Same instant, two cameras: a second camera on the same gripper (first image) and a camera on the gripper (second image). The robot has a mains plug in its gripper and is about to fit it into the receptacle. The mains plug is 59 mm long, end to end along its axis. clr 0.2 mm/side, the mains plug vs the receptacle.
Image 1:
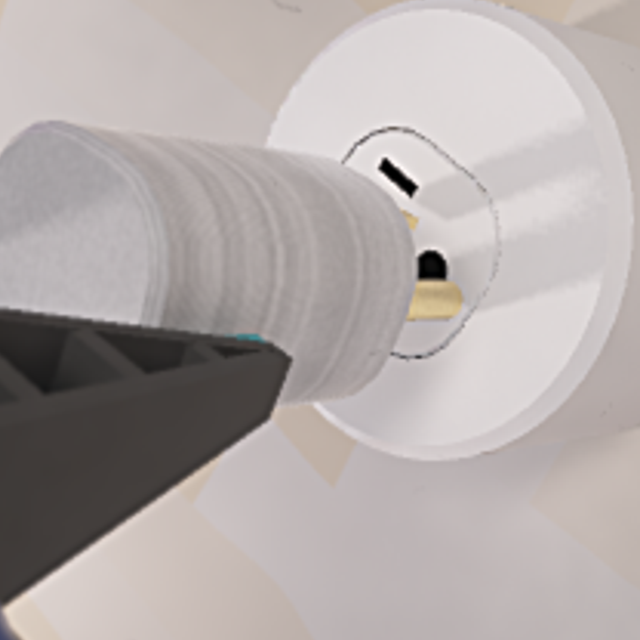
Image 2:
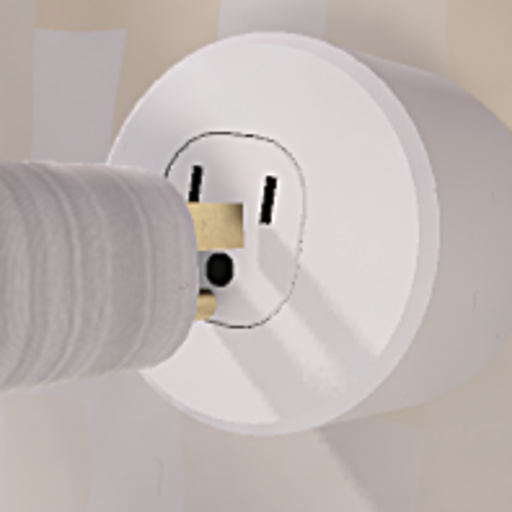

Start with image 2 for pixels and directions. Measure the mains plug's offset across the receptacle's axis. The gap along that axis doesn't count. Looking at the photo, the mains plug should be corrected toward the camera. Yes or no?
Yes

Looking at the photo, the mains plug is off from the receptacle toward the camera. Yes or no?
No

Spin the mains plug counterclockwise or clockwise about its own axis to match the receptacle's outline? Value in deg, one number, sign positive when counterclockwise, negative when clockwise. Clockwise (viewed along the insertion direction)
-11
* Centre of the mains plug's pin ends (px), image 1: [411, 278]
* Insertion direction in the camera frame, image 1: [0.66, 0.00, 0.75]

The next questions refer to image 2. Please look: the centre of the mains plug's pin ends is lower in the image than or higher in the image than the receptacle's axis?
Lower

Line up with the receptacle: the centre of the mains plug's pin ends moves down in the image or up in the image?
Up
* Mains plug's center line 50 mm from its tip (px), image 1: [117, 274]
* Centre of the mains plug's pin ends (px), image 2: [204, 262]
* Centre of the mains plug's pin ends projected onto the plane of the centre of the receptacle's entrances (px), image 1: [419, 278]
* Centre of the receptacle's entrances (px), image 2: [225, 229]
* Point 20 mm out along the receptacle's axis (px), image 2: [139, 226]
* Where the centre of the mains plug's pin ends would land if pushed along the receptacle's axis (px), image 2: [211, 262]
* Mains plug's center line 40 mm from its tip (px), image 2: [11, 275]
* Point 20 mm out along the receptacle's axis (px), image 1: [296, 237]
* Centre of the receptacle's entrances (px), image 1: [399, 242]

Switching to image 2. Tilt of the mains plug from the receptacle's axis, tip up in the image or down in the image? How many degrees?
Up, 2°

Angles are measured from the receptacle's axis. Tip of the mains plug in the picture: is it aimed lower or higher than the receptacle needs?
higher
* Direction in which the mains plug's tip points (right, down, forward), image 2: [0.66, -0.05, 0.75]
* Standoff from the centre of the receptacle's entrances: 0.002 m

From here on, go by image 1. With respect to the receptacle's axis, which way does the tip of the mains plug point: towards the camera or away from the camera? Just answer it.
Away

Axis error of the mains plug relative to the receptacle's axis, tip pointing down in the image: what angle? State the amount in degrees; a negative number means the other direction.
0
